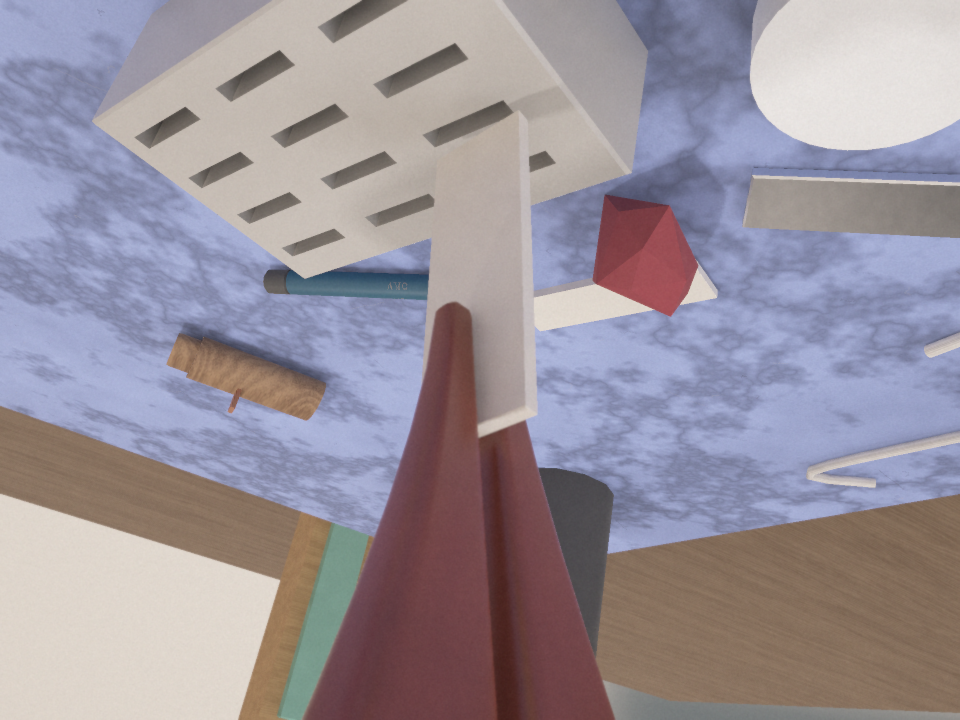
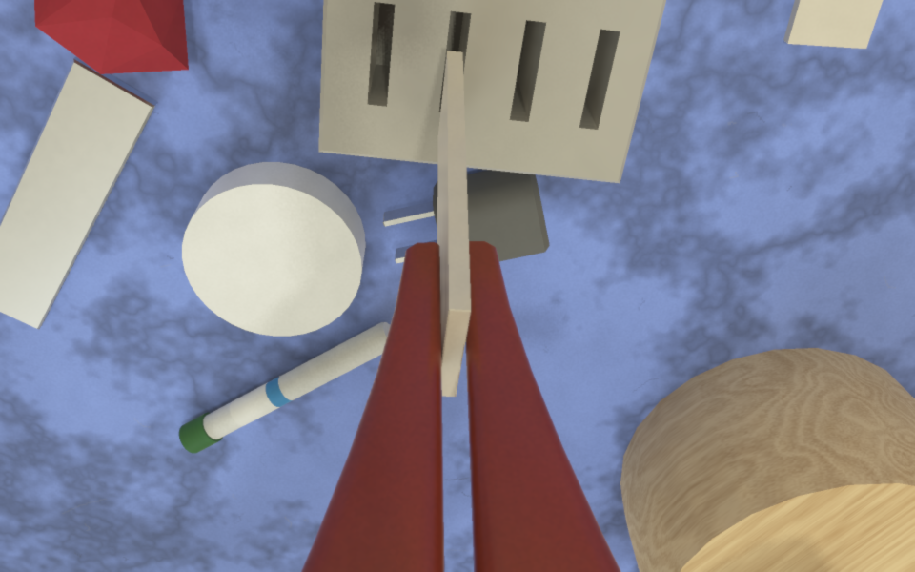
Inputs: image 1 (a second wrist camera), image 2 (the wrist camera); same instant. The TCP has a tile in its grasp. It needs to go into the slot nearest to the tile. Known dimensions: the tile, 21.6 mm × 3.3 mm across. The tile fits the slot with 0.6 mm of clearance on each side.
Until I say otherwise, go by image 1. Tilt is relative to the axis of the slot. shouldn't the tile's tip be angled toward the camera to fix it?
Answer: yes
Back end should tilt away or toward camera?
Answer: away
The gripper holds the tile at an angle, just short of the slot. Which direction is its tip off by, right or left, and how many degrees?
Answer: Left, 8 degrees
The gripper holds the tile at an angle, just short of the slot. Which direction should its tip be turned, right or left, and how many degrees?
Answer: Right, 8 degrees
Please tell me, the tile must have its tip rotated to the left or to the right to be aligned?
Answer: To the right.
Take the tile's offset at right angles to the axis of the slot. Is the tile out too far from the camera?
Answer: No
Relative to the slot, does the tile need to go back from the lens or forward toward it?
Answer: Back from the lens, 3.3 mm.
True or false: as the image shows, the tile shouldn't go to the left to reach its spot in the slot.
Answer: False
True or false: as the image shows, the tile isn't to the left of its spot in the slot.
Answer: True
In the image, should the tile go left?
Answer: Yes
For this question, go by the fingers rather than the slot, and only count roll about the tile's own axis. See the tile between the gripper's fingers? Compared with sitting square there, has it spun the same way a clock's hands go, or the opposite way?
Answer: It has spun the same way as a clock's hands, by 7°.
